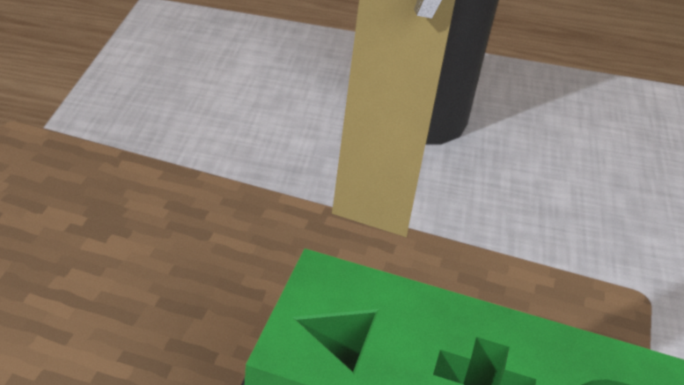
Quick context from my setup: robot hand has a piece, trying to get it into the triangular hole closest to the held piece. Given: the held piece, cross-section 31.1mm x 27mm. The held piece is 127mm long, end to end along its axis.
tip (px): (375, 211)
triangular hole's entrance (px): (341, 332)
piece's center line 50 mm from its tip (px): (393, 109)
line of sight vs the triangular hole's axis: 42 degrees
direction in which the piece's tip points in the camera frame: [-0.07, 0.77, 0.64]
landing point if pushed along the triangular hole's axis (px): (354, 336)
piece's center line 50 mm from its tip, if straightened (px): (393, 109)

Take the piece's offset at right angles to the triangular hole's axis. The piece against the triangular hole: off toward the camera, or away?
toward the camera

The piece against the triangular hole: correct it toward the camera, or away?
away

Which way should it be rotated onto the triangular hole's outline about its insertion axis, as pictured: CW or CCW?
CW

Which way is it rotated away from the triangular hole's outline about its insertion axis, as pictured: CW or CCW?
CCW

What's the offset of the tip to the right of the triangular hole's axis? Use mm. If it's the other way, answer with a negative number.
5.9
